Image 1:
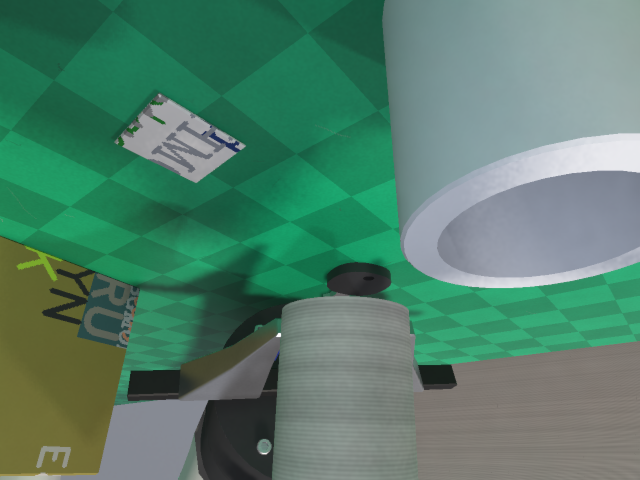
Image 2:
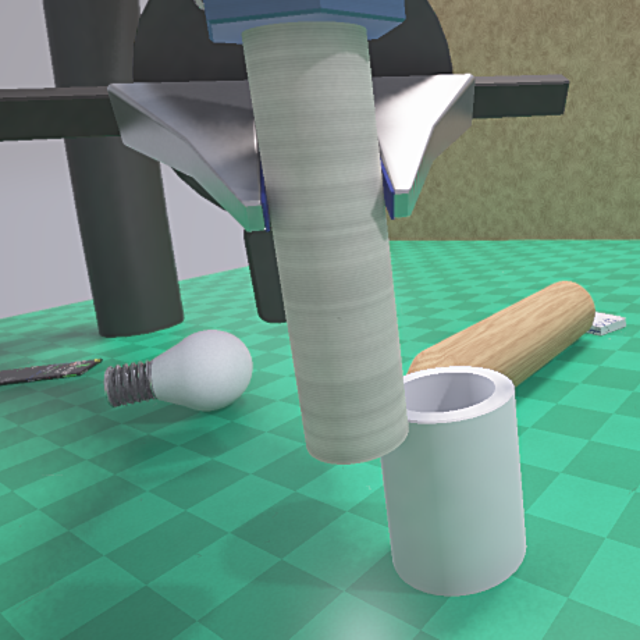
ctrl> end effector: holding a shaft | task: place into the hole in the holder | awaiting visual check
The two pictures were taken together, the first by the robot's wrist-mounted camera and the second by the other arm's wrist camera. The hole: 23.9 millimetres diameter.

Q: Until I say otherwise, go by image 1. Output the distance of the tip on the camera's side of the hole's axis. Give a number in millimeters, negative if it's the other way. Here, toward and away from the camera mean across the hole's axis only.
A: -13.2
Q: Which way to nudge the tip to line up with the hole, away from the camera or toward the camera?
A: toward
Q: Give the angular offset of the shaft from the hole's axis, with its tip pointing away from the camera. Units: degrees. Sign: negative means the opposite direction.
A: -5
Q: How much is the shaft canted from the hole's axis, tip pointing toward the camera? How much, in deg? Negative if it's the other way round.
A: +5
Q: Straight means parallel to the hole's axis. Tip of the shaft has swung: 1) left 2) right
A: 2
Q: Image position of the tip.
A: [344, 312]
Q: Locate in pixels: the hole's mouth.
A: [547, 236]
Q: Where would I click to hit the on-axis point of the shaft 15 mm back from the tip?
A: [344, 420]
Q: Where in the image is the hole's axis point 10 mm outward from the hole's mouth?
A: [570, 323]
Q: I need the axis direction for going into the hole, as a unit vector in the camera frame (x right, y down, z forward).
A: [0.02, -0.89, 0.46]
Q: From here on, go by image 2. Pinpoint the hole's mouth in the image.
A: [443, 390]
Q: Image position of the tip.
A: [358, 434]
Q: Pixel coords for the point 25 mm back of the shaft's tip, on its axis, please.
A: [341, 307]
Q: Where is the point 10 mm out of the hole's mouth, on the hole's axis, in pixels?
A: [439, 349]
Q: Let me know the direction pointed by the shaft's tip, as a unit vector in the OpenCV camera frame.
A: [0.07, 0.97, 0.25]
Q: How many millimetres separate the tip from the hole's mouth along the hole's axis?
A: 2.8 mm
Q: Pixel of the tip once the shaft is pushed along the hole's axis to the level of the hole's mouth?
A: [359, 448]
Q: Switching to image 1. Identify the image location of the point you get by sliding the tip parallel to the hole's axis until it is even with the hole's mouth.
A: [344, 295]
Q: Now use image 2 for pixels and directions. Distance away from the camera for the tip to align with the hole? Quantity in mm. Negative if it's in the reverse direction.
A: +22.7
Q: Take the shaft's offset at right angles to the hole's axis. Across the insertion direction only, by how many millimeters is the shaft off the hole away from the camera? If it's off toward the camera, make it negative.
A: -22.7 mm
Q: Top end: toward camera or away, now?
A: toward
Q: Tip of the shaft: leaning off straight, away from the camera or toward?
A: Away
